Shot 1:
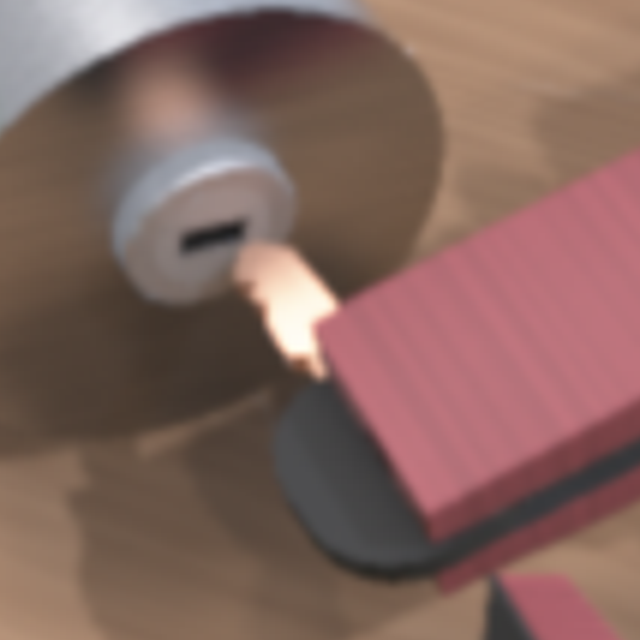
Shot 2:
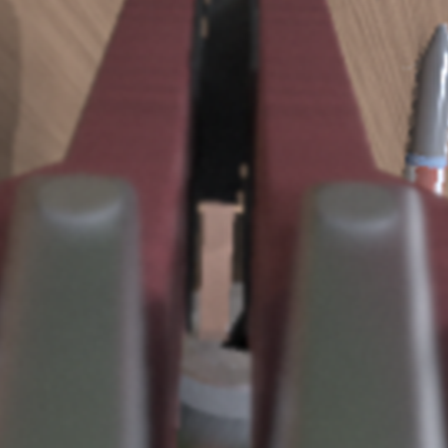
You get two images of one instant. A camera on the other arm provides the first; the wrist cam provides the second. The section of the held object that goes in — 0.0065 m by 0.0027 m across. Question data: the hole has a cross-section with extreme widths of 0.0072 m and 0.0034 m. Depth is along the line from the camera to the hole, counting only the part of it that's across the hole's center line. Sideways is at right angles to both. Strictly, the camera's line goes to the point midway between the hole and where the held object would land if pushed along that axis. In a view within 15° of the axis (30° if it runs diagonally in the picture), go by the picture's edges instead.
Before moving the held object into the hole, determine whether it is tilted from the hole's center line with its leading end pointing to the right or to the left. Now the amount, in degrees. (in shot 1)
4° left
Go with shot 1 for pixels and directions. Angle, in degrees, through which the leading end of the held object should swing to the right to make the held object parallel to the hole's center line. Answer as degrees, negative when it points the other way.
4
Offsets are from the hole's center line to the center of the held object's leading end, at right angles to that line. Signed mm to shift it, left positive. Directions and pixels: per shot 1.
2.1 mm
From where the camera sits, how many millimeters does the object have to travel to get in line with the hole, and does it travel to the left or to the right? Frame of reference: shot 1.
2.1 mm, to the left
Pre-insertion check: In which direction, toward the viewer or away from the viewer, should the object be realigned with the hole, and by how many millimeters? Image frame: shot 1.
Toward the viewer, 3.7 mm
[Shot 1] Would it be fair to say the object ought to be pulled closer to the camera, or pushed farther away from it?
pulled
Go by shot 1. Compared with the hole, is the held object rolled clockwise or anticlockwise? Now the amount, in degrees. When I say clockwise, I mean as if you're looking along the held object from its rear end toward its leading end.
18° anticlockwise
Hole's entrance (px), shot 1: [213, 236]
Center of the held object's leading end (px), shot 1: [249, 254]
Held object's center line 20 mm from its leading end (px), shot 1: [351, 387]
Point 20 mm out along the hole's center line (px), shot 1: [300, 378]
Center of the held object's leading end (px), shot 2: [213, 333]
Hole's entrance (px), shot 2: [246, 331]
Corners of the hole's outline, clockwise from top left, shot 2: [241, 309], [272, 316], [251, 354], [219, 347]
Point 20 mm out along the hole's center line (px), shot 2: [252, 156]
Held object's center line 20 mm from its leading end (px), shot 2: [221, 161]
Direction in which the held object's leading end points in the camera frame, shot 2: [-0.04, 0.93, 0.37]
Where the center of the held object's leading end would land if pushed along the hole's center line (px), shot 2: [213, 346]
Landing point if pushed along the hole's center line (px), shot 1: [243, 245]
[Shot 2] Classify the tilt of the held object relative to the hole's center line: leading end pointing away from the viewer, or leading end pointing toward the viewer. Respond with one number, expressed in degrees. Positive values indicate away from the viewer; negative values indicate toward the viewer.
4
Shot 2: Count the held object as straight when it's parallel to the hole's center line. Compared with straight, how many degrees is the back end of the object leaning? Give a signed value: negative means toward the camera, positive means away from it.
-4°
